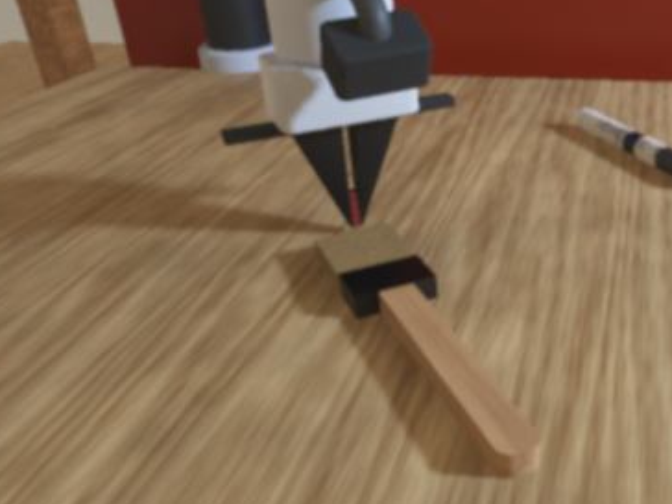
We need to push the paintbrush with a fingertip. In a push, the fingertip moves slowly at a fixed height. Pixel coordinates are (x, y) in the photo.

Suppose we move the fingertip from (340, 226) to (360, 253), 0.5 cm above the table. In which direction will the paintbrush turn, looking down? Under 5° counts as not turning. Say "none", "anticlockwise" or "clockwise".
none
